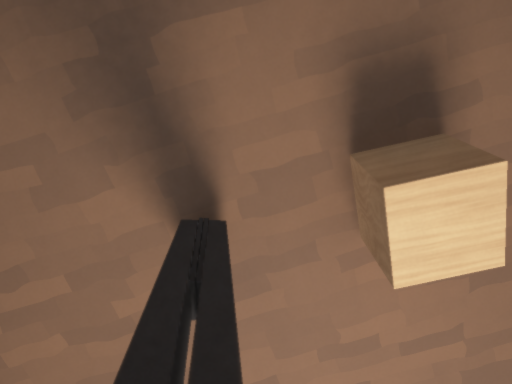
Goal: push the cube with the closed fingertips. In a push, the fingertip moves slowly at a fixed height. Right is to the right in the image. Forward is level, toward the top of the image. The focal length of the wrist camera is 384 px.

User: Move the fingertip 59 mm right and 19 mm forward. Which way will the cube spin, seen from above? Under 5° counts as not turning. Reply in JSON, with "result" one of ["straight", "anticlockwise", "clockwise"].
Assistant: {"result": "clockwise"}
